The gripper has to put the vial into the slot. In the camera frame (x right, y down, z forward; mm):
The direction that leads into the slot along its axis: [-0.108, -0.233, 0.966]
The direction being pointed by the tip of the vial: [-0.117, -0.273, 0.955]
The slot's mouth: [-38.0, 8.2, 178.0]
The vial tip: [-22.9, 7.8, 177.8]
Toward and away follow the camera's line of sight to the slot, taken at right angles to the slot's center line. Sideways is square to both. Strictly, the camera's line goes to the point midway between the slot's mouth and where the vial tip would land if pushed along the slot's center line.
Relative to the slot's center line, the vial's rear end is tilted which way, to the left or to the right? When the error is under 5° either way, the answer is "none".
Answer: none

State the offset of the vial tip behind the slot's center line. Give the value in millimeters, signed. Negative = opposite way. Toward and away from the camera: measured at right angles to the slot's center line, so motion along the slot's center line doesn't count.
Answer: -3.9

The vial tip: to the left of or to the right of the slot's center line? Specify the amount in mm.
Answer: 14.4 mm right

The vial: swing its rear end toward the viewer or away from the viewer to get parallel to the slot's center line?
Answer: Toward
